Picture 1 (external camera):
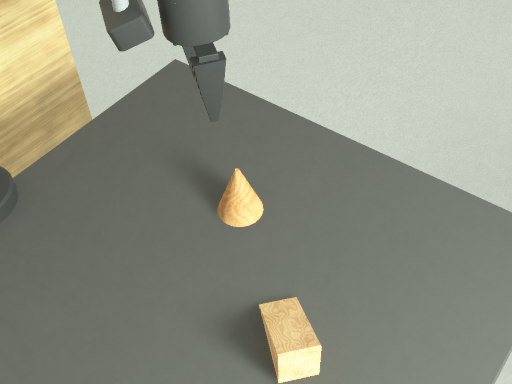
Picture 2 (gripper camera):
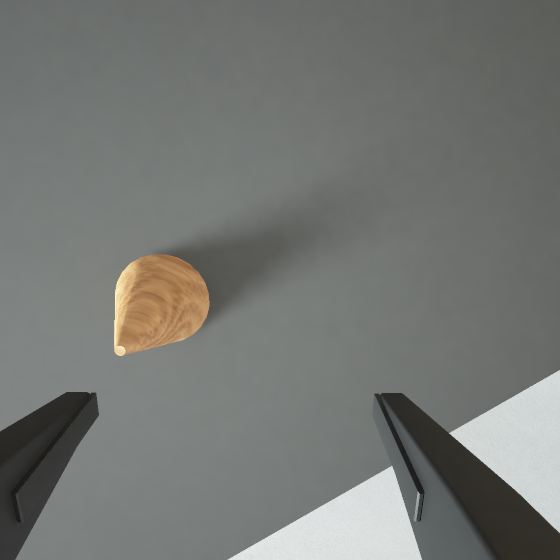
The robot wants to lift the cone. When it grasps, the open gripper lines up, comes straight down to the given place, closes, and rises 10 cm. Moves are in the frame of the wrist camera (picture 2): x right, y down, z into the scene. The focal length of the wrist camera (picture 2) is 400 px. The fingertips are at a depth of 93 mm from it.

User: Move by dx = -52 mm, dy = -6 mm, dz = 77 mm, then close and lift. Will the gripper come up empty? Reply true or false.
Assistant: false

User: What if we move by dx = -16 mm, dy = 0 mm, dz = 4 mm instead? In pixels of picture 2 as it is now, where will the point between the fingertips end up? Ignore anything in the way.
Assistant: (171, 400)

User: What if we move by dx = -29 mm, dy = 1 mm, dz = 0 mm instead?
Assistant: (113, 407)
